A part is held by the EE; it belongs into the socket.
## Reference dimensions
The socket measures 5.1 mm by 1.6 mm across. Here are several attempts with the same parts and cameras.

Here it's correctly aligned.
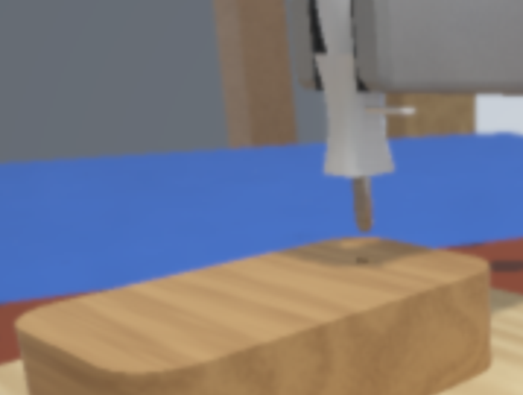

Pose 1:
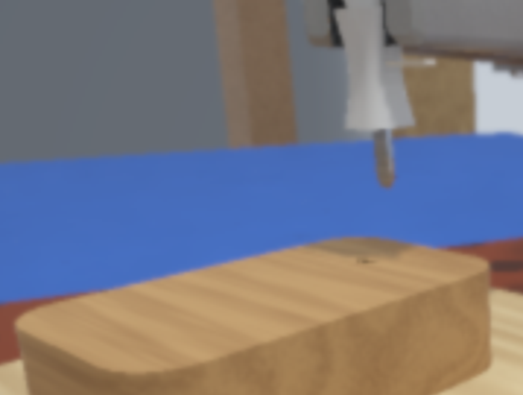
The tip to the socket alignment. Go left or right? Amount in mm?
4.5 mm left
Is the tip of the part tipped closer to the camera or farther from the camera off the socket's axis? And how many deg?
1° closer

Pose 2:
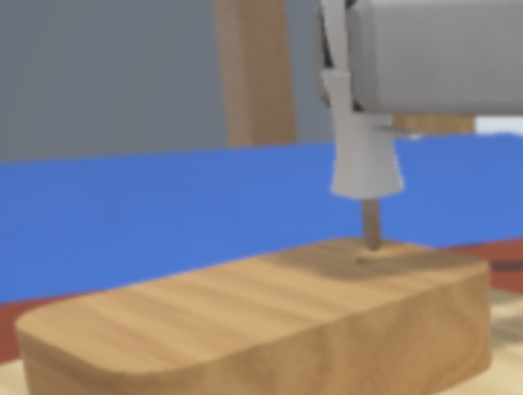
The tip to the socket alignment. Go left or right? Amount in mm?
1.3 mm left
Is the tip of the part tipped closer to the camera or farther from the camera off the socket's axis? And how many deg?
4° farther
